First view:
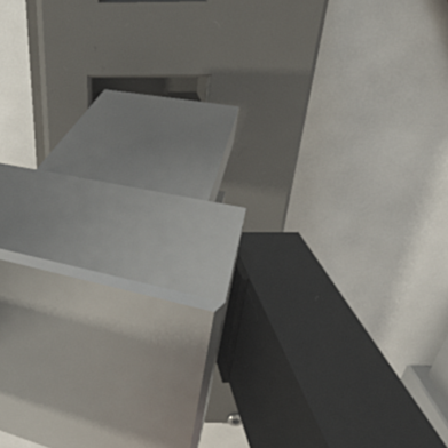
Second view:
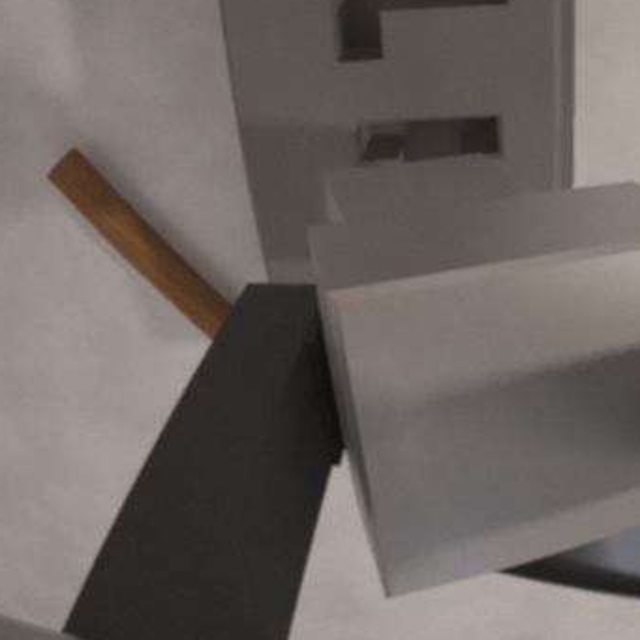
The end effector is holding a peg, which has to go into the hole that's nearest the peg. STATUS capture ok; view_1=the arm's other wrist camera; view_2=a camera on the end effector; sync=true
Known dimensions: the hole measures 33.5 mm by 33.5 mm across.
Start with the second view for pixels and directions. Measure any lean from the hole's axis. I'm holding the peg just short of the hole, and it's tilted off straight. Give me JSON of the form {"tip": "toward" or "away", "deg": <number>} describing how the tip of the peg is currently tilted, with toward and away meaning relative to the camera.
{"tip": "away", "deg": 10}
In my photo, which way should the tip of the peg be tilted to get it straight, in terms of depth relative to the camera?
Toward the camera
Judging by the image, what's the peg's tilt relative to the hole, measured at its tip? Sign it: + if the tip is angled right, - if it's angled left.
-16°
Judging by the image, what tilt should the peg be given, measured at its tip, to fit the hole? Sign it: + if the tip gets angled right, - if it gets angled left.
16°
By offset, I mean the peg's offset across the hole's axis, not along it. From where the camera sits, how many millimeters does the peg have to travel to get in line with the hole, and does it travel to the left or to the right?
3.1 mm, to the right
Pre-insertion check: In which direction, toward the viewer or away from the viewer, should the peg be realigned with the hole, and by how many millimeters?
Toward the viewer, 2.9 mm
